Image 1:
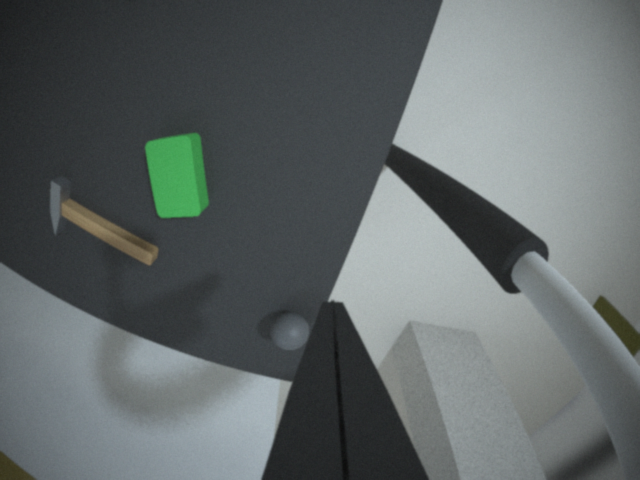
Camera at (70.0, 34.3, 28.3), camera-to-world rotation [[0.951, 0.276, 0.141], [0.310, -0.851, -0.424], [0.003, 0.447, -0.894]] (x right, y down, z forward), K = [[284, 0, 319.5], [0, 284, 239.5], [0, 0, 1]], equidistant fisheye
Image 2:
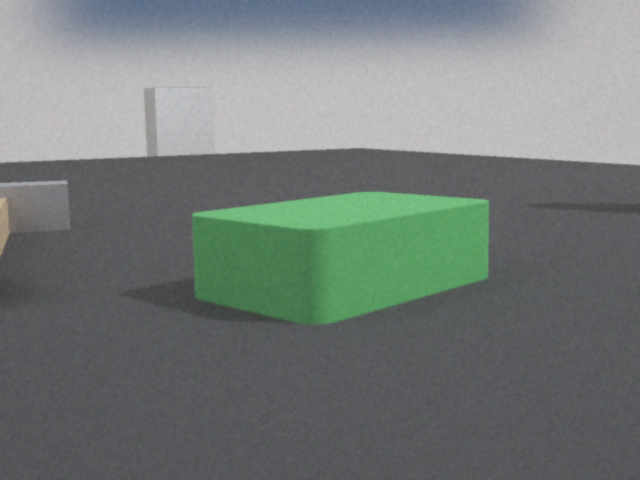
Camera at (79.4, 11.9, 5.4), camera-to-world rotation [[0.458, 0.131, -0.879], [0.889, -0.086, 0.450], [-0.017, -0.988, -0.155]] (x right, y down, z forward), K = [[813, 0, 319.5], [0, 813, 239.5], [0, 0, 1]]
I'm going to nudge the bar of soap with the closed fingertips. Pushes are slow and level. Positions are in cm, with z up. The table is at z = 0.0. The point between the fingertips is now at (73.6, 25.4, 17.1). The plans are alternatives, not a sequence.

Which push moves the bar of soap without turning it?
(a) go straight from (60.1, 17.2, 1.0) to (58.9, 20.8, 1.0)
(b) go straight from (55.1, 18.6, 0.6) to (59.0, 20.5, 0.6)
(a)

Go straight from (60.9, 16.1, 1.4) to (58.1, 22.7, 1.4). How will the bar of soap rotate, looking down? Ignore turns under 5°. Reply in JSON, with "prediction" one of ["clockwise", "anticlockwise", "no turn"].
{"prediction": "no turn"}

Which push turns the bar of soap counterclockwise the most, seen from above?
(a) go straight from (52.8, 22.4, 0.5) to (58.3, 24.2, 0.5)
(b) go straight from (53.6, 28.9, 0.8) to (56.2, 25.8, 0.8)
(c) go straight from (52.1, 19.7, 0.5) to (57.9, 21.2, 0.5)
(c)

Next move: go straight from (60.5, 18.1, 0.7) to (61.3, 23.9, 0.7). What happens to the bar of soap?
It slides, and turns counterclockwise by about 30° (seen from above).

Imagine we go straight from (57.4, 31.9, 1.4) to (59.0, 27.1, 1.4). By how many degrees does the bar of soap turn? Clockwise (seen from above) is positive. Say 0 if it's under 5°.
11

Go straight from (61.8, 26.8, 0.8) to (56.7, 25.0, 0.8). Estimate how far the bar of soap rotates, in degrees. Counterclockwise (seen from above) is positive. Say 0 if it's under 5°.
21
